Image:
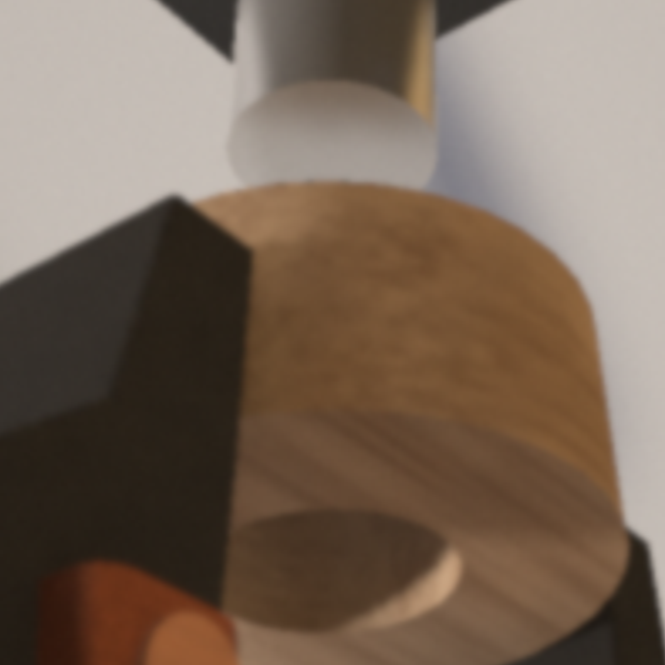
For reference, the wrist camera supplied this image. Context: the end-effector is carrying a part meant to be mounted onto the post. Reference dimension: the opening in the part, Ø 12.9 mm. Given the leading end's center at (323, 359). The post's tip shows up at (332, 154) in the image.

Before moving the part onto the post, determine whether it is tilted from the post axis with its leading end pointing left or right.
left
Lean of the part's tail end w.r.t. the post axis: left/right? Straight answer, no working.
right
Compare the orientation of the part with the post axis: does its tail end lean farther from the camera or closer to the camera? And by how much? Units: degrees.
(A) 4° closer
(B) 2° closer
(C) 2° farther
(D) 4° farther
B
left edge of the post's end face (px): (226, 149)
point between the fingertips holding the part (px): (318, 449)
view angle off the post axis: 49°
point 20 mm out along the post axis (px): (322, 449)
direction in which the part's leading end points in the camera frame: [-0.05, -0.81, 0.59]
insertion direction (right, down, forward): [0.00, -0.83, 0.56]
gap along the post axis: 15 mm
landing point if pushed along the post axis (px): (330, 153)
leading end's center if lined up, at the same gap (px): (325, 360)
